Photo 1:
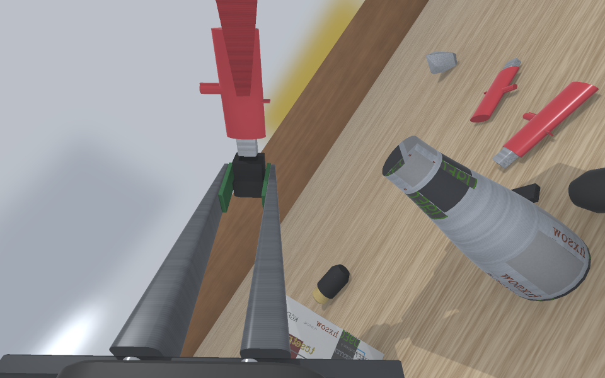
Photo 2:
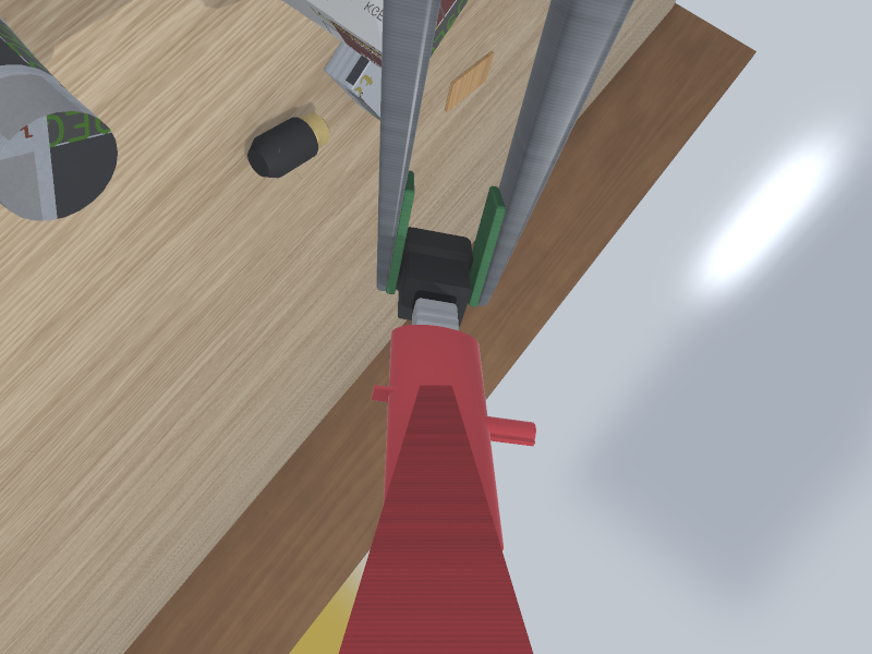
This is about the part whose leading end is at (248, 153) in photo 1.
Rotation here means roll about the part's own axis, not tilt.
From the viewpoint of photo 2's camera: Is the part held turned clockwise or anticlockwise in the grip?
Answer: Clockwise

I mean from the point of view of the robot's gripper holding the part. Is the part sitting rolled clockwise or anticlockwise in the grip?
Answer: Clockwise

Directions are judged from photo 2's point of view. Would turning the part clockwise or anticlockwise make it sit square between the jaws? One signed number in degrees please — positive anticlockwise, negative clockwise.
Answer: 13
